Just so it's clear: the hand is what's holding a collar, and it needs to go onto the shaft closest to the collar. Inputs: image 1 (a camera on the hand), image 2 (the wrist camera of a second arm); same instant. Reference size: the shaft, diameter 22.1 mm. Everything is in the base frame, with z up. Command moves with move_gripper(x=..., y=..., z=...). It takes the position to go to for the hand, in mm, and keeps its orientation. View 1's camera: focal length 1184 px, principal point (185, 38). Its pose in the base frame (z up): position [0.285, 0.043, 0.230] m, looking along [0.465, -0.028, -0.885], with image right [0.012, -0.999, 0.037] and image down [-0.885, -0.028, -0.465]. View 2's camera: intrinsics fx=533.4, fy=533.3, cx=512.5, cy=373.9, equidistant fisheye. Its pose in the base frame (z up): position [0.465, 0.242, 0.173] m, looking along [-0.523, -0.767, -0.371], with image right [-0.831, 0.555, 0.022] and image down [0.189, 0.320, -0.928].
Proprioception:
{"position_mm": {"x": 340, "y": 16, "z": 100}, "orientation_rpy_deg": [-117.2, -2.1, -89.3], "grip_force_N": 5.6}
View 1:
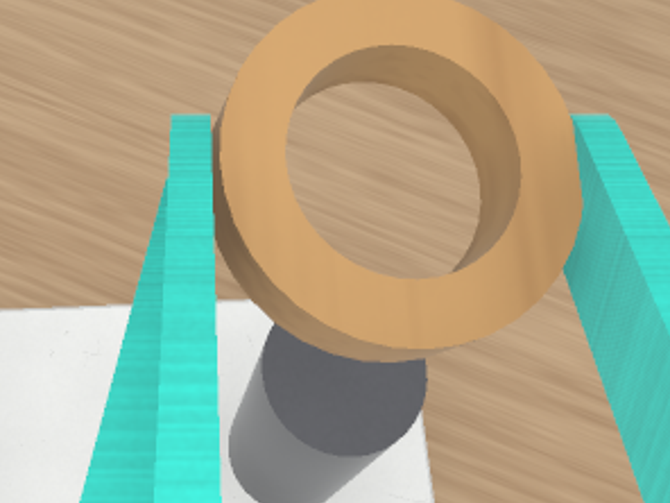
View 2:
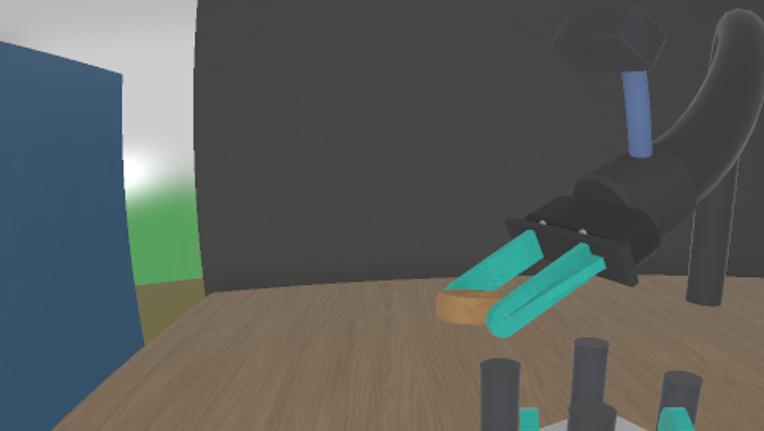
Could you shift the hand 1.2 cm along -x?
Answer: move_gripper(x=328, y=16, z=100)
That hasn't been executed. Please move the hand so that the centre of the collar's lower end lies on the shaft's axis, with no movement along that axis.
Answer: move_gripper(x=325, y=16, z=100)
